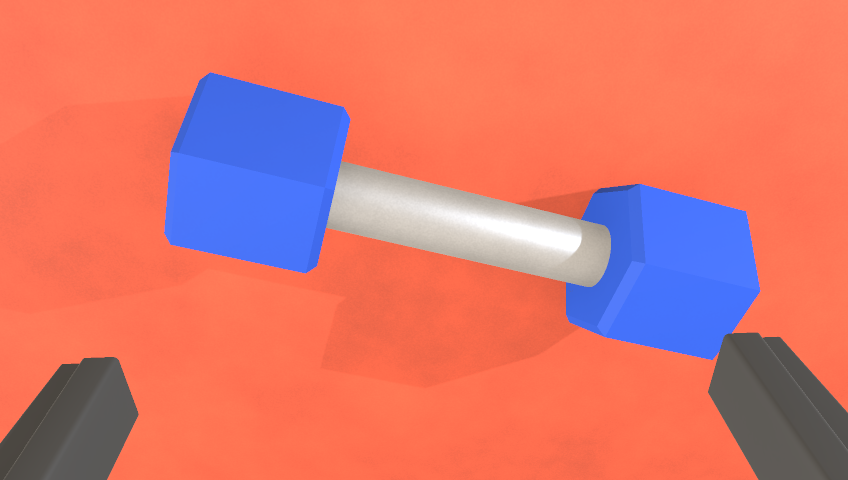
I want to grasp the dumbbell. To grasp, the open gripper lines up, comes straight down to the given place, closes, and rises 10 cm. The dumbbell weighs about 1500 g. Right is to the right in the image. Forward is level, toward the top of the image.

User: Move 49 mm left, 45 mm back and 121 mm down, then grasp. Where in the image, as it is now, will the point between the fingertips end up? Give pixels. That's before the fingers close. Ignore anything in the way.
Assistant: (283, 239)

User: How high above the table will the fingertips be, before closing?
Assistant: 24 mm

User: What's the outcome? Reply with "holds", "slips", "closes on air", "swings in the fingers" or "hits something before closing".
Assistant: hits something before closing

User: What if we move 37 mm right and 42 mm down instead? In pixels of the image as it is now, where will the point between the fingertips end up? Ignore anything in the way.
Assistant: (581, 242)
